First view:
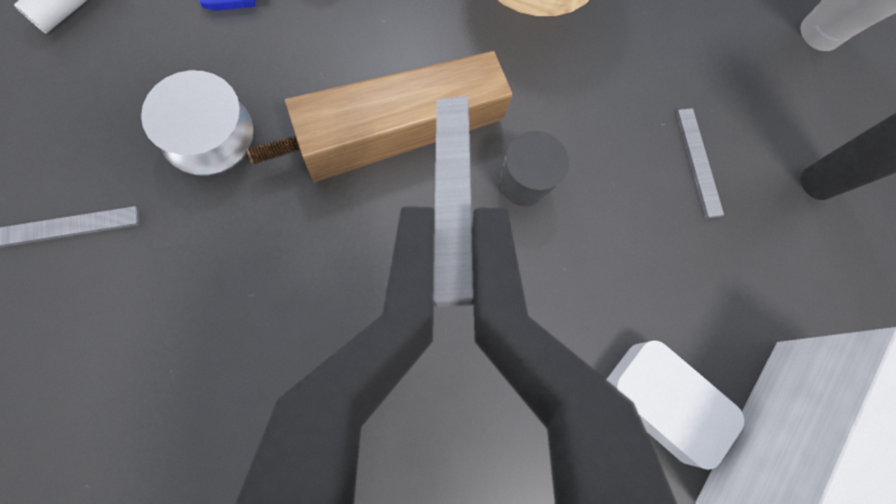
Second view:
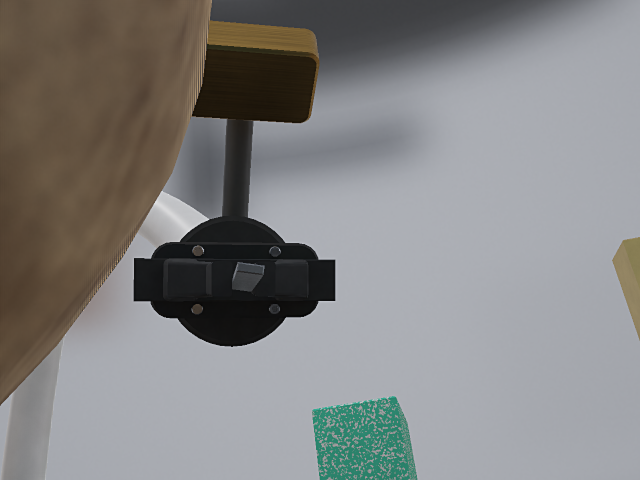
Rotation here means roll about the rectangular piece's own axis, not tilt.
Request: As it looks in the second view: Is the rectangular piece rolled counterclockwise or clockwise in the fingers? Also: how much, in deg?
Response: 7.7° clockwise
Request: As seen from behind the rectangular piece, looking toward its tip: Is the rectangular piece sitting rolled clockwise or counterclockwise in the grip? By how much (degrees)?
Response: 7.7° counterclockwise
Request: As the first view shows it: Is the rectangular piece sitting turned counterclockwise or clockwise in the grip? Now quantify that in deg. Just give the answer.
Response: 7.7° counterclockwise
